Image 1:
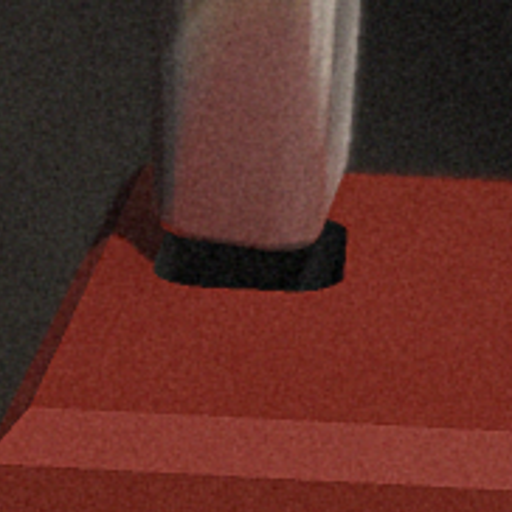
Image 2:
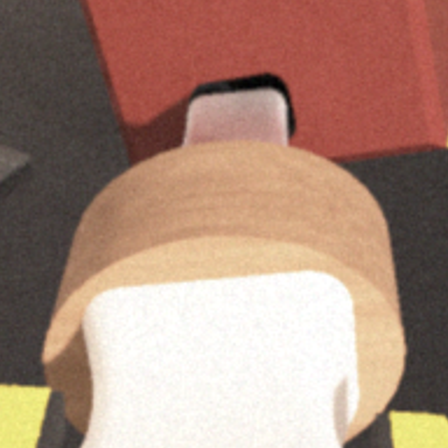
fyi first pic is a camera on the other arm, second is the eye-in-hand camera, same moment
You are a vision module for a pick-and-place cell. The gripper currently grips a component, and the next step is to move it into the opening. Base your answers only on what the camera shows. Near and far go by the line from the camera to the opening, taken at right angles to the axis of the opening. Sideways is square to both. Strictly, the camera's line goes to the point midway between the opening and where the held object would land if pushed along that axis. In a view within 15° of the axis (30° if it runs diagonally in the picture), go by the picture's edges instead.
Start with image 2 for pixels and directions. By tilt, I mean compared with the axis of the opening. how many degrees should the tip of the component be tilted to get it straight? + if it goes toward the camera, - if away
+8°

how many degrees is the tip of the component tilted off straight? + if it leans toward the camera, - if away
-8°

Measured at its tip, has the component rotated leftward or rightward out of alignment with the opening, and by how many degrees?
Leftward, 8°

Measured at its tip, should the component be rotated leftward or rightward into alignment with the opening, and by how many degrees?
Rightward, 8°

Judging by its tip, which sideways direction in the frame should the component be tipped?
Right

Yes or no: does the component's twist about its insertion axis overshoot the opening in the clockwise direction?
Yes
